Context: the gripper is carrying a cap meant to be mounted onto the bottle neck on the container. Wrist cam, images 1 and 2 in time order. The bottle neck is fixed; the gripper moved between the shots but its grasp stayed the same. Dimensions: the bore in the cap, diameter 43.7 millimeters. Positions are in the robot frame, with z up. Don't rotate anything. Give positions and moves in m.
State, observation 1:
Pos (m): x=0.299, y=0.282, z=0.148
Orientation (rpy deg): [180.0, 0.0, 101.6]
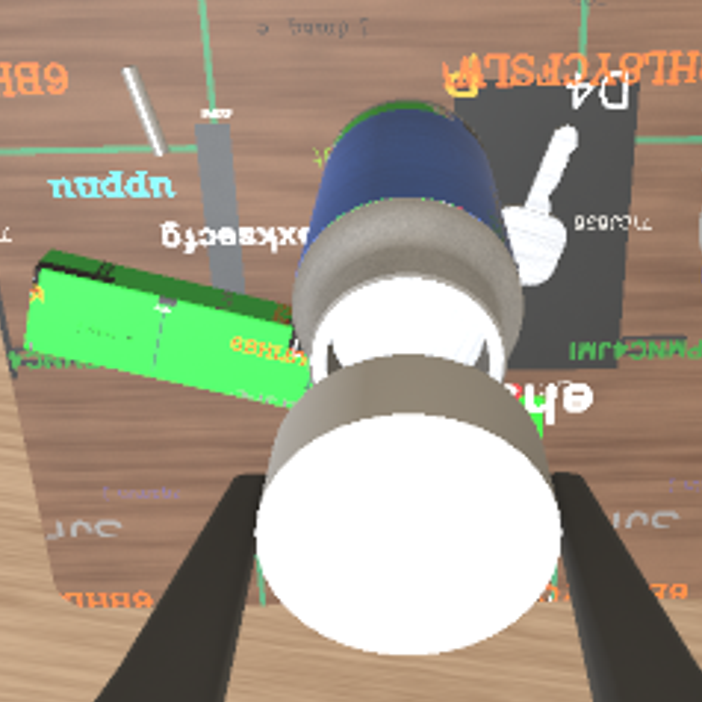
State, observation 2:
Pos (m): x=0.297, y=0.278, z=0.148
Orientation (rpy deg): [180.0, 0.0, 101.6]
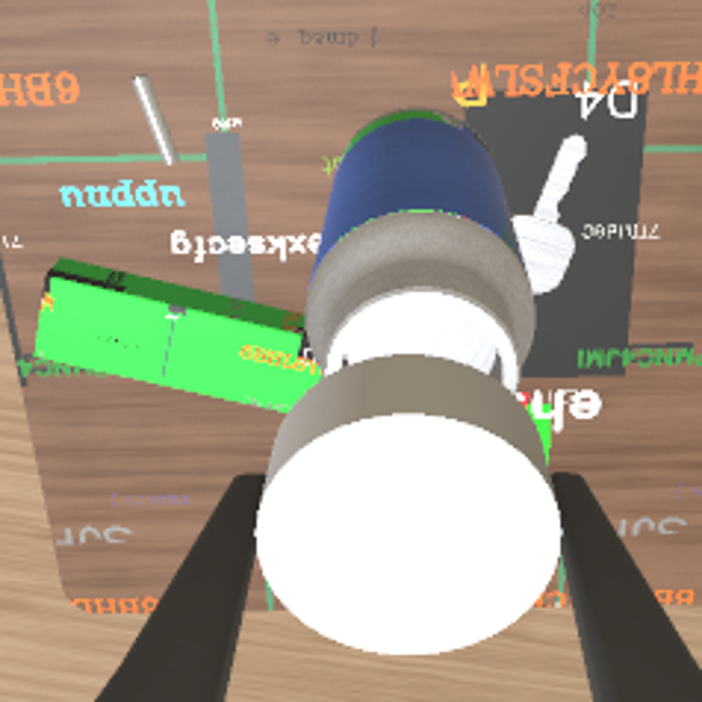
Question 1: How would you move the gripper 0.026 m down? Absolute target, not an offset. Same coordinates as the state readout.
x=0.297, y=0.278, z=0.122

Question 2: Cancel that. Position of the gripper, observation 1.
x=0.299, y=0.282, z=0.148

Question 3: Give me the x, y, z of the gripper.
x=0.297, y=0.278, z=0.148
